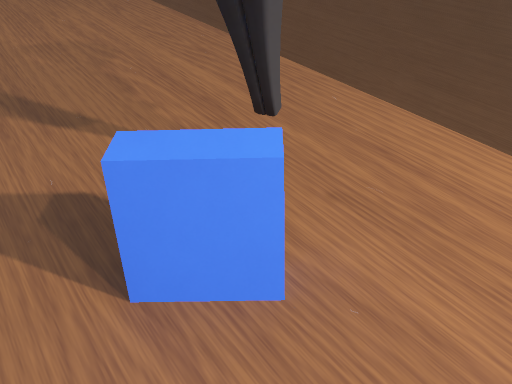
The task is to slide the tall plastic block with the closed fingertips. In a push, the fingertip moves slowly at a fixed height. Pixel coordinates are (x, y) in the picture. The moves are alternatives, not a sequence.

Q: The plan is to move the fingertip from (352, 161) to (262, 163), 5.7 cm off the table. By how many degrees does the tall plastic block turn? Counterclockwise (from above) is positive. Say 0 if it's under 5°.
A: 0

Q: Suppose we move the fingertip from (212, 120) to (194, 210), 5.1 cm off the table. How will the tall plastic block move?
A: It starts to tip over.

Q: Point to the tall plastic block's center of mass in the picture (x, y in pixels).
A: (203, 218)

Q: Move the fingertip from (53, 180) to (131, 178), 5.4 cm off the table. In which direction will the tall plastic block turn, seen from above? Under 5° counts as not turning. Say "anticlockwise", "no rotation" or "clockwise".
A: no rotation

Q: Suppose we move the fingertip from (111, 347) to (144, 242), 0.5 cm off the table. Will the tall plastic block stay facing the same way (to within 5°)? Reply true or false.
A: false

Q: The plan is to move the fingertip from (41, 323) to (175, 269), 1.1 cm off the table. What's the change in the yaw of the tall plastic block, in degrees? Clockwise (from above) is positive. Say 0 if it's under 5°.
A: 19

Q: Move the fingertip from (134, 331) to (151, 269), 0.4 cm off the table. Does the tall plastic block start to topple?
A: No

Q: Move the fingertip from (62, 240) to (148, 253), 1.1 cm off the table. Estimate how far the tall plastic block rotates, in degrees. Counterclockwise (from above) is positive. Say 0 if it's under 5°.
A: 0
